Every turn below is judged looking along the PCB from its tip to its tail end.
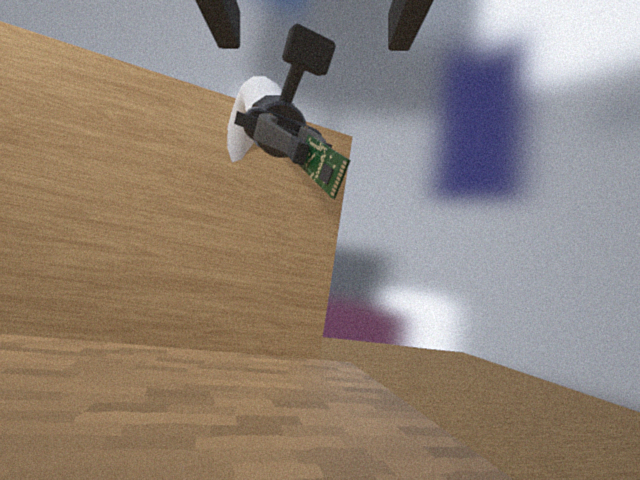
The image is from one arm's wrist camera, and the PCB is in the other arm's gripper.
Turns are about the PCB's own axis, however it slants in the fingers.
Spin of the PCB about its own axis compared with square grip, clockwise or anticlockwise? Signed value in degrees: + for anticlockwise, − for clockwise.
-1
